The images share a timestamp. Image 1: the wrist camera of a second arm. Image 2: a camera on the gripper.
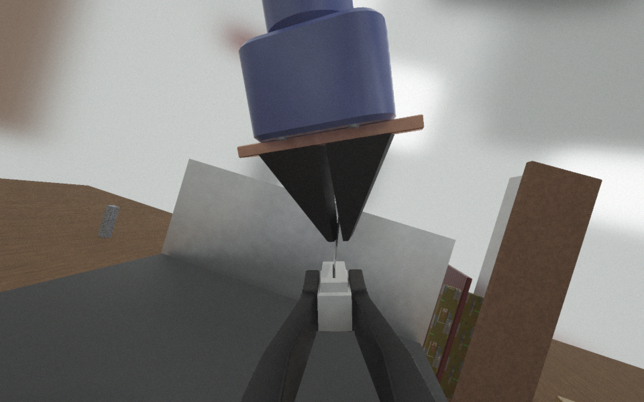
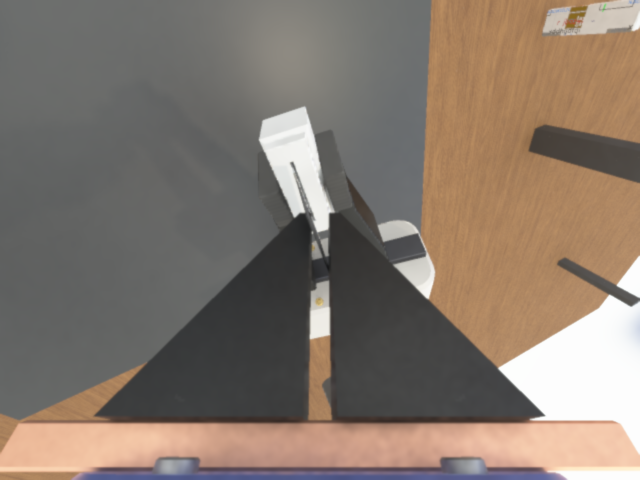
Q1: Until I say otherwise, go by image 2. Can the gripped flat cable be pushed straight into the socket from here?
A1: Not yet. Tilt the gripped flat cable's back end 6 deg left and 8 deg farther from the camera, pivoting on its leading end. Then slide it straight in.

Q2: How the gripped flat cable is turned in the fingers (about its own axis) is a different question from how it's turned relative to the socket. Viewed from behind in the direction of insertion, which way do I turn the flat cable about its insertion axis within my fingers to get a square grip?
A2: Clockwise

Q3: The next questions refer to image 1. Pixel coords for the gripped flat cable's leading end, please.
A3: [334, 263]

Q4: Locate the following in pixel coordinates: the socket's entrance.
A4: [333, 270]

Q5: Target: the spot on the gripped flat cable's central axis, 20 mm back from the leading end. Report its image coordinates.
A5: [338, 225]

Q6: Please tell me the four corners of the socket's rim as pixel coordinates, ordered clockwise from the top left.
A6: [332, 263], [334, 263], [335, 277], [332, 277]

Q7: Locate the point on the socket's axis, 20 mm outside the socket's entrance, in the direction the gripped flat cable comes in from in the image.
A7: [332, 232]

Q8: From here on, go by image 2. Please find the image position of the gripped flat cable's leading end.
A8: [305, 201]

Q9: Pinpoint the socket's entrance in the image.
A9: [303, 194]

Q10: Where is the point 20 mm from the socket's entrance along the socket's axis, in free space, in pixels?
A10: [306, 233]

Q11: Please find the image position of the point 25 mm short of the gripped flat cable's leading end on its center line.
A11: [319, 245]

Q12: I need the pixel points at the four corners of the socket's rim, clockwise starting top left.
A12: [289, 162], [293, 161], [315, 221], [312, 222]

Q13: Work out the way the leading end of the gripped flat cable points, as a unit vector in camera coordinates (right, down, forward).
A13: [-0.19, -0.57, 0.80]

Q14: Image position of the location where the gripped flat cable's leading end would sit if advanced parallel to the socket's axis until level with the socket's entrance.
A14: [304, 195]

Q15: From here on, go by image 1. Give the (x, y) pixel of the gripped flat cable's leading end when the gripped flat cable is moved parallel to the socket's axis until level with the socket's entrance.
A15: [334, 270]

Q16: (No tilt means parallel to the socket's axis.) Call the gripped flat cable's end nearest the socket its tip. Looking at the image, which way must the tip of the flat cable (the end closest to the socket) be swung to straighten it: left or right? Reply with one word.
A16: right

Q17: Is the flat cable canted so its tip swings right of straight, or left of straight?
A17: Left

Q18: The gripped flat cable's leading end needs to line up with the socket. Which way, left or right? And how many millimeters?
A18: 0 mm
